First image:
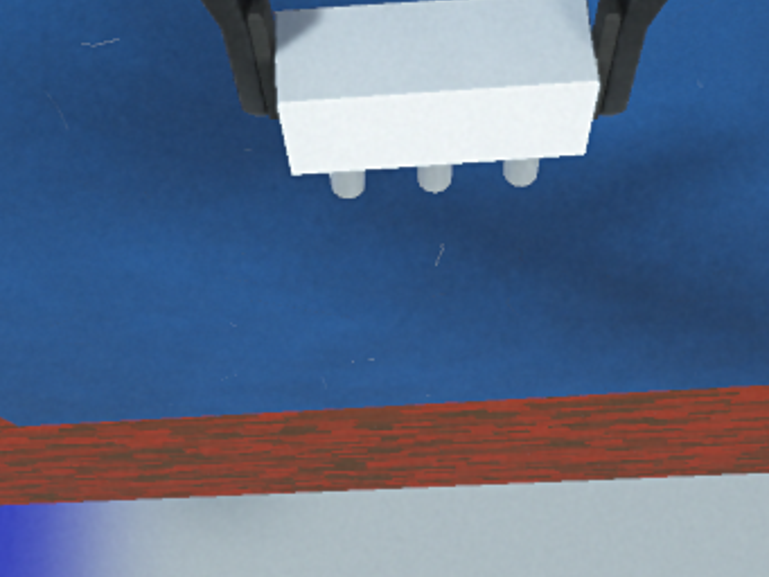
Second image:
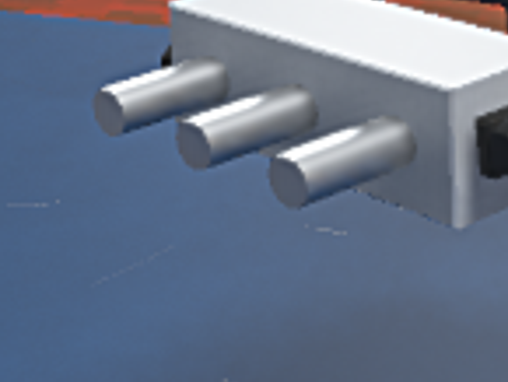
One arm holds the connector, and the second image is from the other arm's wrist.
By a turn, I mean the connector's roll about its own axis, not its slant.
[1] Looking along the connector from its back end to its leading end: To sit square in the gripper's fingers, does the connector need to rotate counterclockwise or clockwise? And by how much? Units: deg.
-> Clockwise, 4.5°
